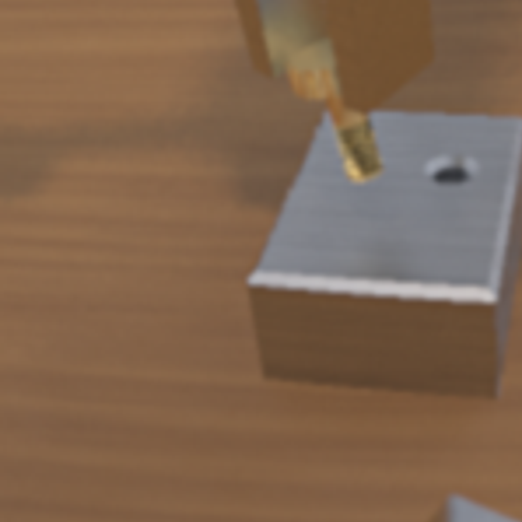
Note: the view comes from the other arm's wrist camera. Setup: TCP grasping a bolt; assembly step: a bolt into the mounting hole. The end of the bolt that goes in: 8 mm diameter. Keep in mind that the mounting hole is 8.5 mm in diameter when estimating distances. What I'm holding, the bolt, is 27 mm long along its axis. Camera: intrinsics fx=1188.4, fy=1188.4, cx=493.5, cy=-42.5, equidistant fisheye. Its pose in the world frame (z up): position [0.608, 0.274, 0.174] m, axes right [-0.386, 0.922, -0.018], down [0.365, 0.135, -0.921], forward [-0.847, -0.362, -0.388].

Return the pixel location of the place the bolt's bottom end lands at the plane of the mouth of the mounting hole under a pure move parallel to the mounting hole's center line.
(370,222)

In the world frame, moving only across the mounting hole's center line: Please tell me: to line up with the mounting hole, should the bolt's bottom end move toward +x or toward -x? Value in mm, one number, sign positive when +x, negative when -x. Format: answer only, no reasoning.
-25.2

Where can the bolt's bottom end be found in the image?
(365,173)

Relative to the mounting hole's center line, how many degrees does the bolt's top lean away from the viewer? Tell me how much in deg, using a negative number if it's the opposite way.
8

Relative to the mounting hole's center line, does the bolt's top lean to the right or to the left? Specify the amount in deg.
Left, 10 degrees

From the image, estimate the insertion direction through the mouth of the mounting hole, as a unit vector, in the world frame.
[0.00, 0.00, -1.00]

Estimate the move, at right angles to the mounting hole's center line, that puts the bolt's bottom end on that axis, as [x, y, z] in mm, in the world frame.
[-25.2, 7.4, 0.0]

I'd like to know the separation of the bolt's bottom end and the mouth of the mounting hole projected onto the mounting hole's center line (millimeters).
12.4 mm

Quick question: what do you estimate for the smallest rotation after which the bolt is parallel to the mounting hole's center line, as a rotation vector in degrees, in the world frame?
[-13, 2, 0]

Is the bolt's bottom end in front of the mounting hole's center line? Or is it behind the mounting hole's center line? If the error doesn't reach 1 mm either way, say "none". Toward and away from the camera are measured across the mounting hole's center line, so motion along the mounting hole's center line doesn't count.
In front

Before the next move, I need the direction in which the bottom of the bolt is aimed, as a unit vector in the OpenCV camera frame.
[0.21, 0.94, 0.26]

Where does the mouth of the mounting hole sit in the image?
(451,169)

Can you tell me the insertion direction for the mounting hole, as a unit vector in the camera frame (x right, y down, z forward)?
[0.02, 0.92, 0.39]

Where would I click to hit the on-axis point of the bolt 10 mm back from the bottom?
(353,130)

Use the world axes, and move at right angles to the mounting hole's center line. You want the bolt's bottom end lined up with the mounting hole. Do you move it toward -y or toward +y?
+y

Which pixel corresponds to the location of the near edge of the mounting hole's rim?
(452,179)

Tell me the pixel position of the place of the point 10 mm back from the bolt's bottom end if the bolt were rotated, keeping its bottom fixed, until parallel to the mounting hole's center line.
(362,131)
